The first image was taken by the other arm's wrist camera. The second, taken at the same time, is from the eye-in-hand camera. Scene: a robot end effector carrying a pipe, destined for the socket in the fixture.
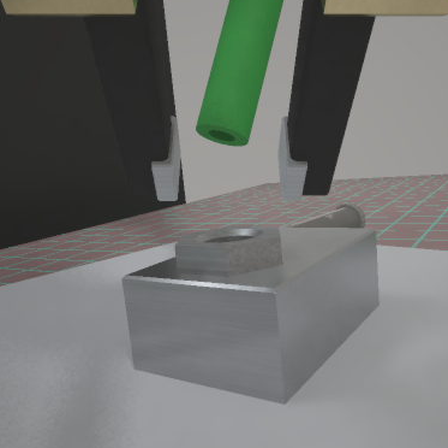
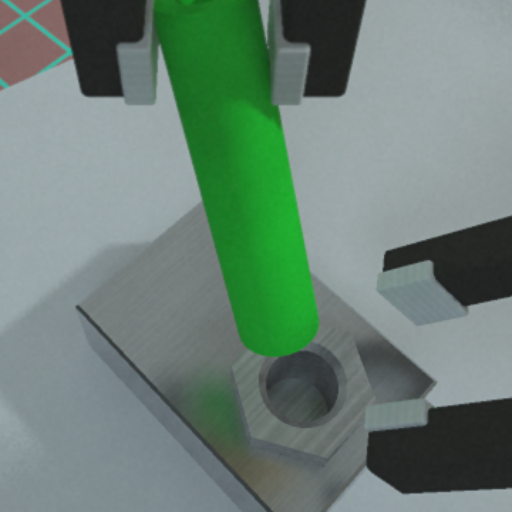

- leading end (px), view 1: x=221, y=135
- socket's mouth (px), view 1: x=228, y=235
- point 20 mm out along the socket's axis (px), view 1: x=222, y=173
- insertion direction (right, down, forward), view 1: [0.10, 0.98, 0.17]
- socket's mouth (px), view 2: x=302, y=382
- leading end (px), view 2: x=278, y=325
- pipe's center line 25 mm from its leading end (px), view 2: x=258, y=239
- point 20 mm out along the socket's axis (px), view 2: x=311, y=355
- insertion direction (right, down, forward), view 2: [0.00, 0.56, 0.83]
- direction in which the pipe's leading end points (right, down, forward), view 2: [0.21, 0.82, 0.53]
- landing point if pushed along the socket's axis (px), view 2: x=269, y=372
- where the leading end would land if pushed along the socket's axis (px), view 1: x=231, y=230
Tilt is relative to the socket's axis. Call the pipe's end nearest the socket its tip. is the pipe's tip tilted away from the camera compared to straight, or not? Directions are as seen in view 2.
no
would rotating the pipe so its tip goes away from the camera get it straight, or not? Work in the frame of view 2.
yes
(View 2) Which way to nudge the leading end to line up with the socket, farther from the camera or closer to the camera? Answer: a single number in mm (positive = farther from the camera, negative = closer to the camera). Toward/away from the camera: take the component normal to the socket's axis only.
0
